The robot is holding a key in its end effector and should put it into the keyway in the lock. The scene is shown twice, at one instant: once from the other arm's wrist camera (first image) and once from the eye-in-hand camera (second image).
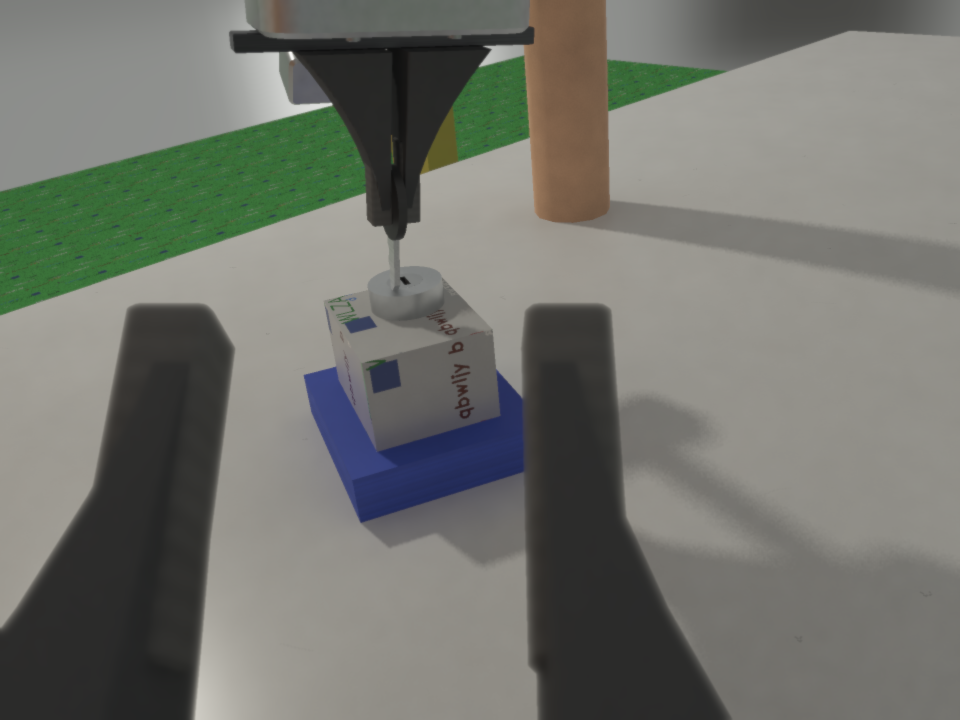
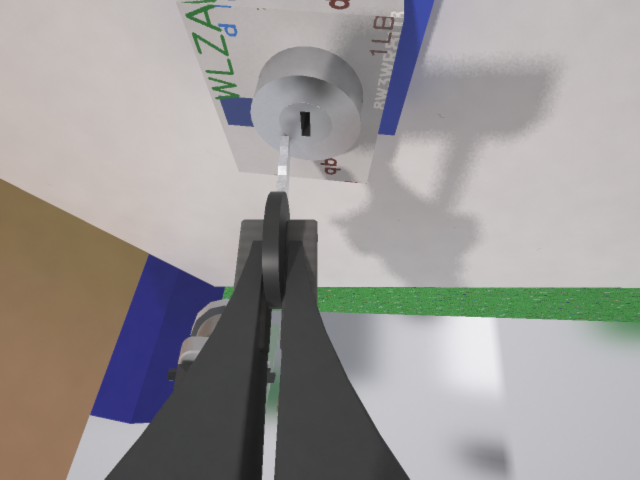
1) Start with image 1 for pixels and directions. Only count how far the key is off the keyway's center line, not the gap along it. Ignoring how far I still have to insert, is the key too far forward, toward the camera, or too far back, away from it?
It's too far forward.
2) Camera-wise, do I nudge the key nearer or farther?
farther
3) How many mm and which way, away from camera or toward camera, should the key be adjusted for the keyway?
7.4 mm away from the camera.
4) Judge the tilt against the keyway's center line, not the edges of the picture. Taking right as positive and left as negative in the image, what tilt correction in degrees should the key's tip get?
6°
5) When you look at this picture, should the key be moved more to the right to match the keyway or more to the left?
right
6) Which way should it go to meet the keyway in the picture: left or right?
Right
